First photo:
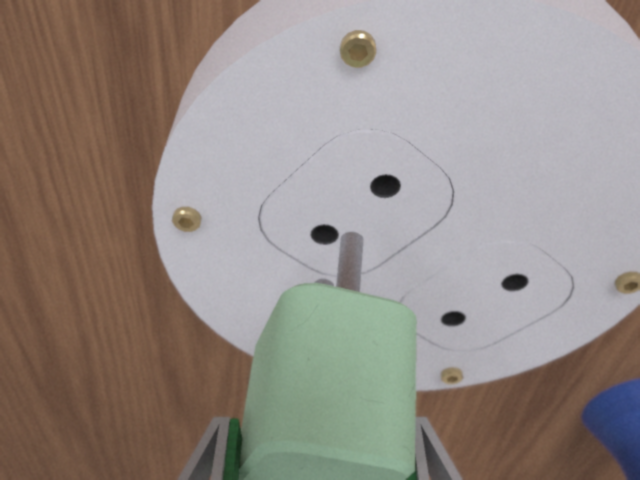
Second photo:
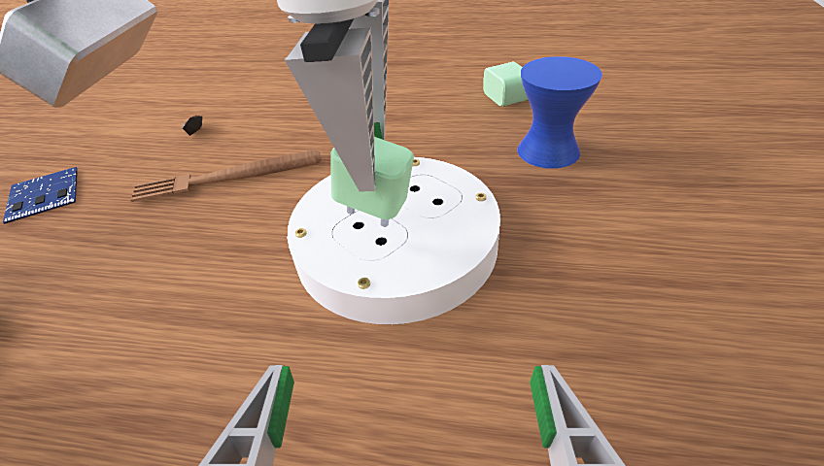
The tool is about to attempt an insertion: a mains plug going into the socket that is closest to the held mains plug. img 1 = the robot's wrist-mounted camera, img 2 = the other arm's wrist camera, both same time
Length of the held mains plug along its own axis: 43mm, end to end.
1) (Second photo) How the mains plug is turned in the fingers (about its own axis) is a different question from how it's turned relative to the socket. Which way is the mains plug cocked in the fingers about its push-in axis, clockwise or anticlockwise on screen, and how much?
clockwise, 16°

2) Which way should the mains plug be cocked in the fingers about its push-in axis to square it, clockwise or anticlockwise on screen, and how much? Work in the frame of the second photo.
anticlockwise, 16°

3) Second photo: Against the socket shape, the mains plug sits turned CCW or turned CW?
CCW

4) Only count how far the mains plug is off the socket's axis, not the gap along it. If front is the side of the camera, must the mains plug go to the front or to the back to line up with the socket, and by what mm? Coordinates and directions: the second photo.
To the back, 4 mm.

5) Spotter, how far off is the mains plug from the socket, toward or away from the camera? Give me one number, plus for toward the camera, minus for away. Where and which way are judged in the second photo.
+4 mm

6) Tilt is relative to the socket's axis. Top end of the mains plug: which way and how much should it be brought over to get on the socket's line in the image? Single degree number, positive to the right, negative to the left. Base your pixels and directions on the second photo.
-10°

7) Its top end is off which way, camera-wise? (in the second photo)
Toward the camera.

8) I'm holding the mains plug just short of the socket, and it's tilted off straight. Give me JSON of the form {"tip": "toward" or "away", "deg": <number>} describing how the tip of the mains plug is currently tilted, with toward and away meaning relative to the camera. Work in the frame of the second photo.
{"tip": "away", "deg": 7}

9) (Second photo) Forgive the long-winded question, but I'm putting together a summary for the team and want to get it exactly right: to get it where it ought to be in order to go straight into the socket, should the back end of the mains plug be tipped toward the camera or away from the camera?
Away
